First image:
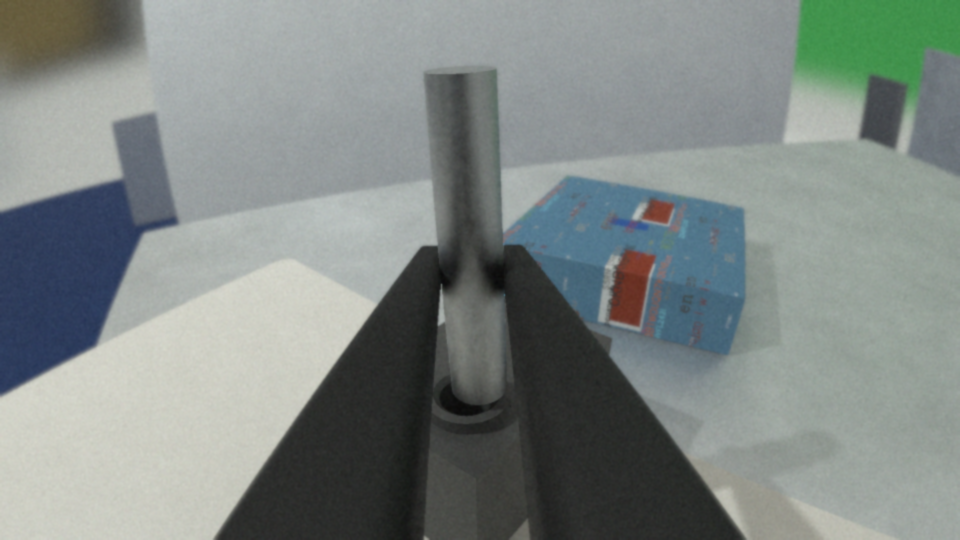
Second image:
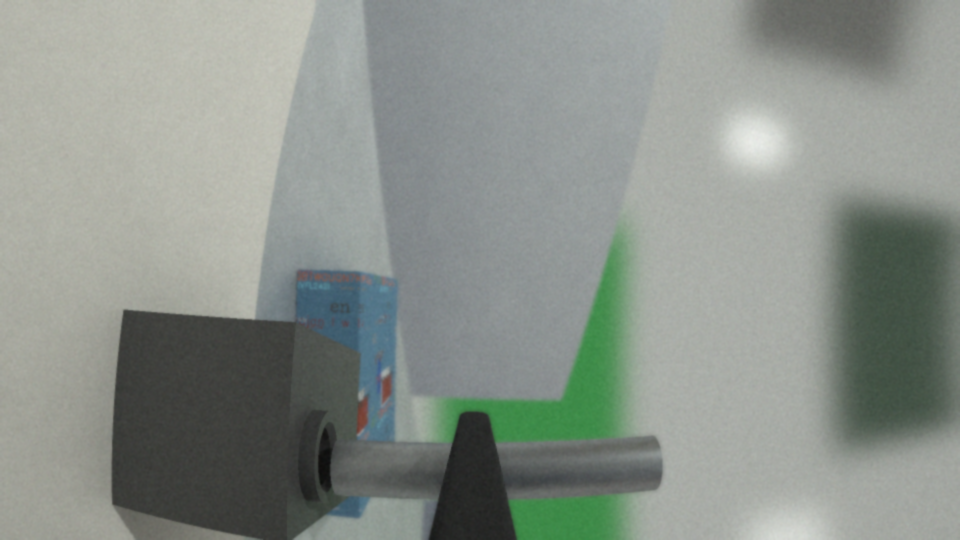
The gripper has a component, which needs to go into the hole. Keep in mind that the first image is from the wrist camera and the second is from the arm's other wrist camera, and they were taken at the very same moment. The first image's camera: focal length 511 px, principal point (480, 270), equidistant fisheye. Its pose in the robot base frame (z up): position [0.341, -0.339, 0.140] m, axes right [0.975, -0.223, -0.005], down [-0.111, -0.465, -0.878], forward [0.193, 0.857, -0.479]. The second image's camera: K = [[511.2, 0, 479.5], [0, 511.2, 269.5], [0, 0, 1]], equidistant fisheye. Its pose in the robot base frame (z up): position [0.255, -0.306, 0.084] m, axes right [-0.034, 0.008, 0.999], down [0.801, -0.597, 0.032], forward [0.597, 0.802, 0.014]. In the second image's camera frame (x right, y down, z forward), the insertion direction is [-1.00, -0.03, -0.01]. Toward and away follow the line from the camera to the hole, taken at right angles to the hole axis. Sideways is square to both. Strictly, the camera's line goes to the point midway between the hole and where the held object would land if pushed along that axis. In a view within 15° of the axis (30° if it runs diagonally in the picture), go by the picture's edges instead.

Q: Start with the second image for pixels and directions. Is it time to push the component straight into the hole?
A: Not yet. Move the component 2.2 mm toward the top of the picture and 2.4 mm to the near side. Then slide it straight in.
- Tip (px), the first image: (479, 386)
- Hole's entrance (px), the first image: (466, 392)
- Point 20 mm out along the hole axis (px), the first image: (465, 329)
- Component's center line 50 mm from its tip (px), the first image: (467, 199)
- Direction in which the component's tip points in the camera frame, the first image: [0.05, 0.88, 0.48]
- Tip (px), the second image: (338, 467)
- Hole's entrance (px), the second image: (328, 457)
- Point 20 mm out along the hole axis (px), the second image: (410, 463)
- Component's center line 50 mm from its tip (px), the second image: (546, 469)
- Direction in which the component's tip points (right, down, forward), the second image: [-1.00, 0.01, 0.00]
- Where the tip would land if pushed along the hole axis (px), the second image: (330, 466)
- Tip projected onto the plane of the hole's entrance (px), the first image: (479, 392)
